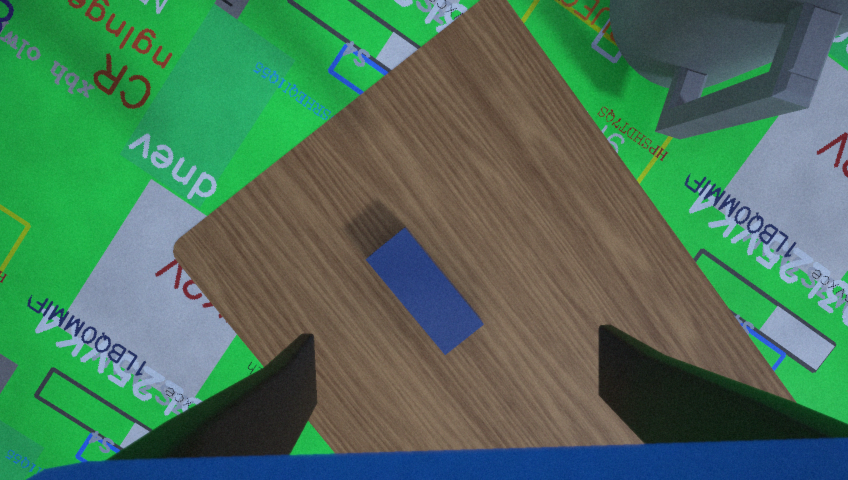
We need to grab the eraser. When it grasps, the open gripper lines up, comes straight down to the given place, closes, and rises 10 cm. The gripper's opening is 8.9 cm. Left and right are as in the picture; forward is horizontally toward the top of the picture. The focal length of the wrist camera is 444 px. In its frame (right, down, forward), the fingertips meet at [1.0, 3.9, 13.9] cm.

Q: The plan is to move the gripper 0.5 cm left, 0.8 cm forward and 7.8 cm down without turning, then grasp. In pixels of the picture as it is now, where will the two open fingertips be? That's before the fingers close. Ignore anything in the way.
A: [343, 293] and [525, 287]

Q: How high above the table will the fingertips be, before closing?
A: 0.8 cm

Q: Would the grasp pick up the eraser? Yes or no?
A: Yes

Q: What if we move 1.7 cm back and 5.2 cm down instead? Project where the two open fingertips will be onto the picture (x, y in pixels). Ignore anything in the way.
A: [344, 363] and [549, 357]

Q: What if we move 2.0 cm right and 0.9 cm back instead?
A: [379, 395] and [660, 387]

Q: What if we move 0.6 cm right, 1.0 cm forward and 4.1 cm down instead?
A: [354, 307] and [574, 301]

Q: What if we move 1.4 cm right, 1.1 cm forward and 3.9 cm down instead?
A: [372, 305] and [595, 298]

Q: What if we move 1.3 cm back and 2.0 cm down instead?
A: [329, 384] and [575, 377]

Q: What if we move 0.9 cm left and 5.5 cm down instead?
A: [324, 322] and [527, 316]

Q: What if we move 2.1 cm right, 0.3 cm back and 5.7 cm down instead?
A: [392, 328] and [593, 322]
